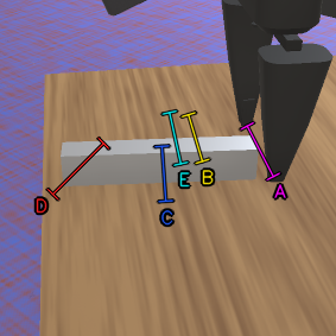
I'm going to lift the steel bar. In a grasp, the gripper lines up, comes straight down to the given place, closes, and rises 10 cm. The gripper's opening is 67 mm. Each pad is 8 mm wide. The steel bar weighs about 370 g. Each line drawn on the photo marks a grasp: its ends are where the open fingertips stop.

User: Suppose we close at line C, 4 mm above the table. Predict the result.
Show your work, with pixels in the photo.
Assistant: Open fingertips: (165, 201) and (161, 146)
Way in: clear.
The fingers overlap it by 18 mm from their tips.
Width at the pads: 17 mm
Once gripped, the pads press on it head-on.
Weight: about 370 g
Center of mass: (158, 160), 3 mm horizontally from the middle of where it's gripped
The pads can hold that.
Answer: It's held firmly, and lifts cleanly.
